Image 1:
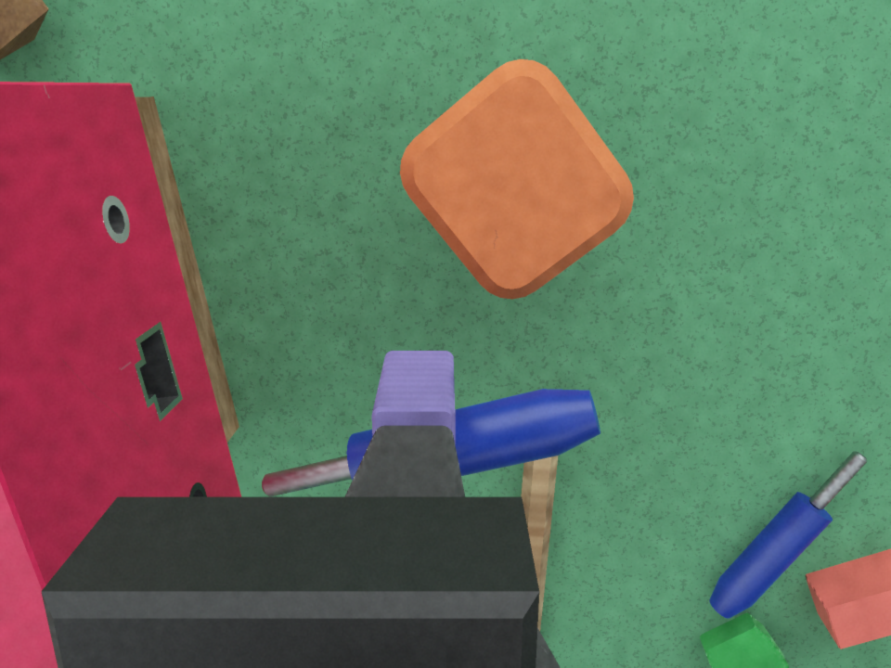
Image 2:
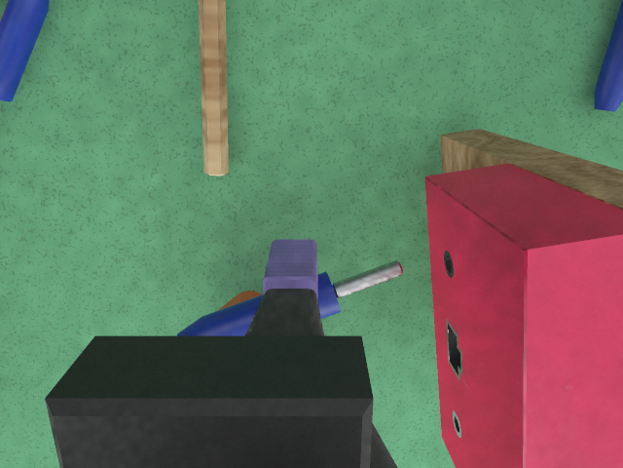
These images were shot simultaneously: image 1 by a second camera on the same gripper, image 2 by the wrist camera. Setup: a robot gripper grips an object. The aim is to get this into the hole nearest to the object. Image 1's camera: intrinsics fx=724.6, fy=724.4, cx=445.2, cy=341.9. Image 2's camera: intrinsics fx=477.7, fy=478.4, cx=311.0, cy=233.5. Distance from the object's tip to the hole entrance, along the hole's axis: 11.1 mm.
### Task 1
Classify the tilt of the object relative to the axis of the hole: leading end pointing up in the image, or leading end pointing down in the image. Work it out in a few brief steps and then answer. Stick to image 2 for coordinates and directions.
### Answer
Leading end at [400, 267]
30 mm back along its center line: [288, 308]
If it were straight, that would be at [282, 285]
The difference has a component of 22.8 px down in the image
At about 4.05 px/mm, that's 22.8 / 4.05 = 5.6 mm
Its tail end leans asin(5.6 / 30) = 11° that way, so its leading end points up in the image
Answer: up

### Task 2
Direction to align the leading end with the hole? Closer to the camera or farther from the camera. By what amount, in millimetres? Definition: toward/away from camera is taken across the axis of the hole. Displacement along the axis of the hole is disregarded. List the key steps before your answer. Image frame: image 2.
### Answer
Image 2: leading end at [400, 267], hole at [448, 264]
Image 1: leading end at [265, 485], hole at [198, 502]
Let g be the gap along the axis, d the offset away from image 2's camera, and s the offset downward in image 2
s ≈ -1.1 mm
In image 2 it looks 11.5 mm out along the axis: 0.96 g + 0.28 d = 11.5
In image 1 it looks -1.7 mm across the axis (down is positive): -0.82 d - 0.58 s = -1.7
Solving: g = 11.1 mm, d = 2.9 mm
Answer: closer, 2.9 mm

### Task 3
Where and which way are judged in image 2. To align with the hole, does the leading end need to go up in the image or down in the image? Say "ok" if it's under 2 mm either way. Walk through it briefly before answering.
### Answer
Leading end at [400, 267], hole at [448, 264]
Gap along the axis ≈ 11.1 mm
Pushed straight in, it lands at [444, 260]
Its miss has a component of 4.6 px up in the image
Scale that way ≈ 4.06 px/mm
Offset = 4.6 / 4.06 = 1.1 mm
Answer: ok
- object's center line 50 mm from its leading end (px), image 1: [546, 422]
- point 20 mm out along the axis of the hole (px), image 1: [311, 491]
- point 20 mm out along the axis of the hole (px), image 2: [368, 276]
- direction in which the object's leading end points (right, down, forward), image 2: [0.94, -0.34, 0.03]
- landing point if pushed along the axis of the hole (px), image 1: [204, 491]

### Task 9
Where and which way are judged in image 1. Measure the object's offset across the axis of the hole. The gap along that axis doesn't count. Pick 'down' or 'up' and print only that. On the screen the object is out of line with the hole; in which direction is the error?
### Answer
up
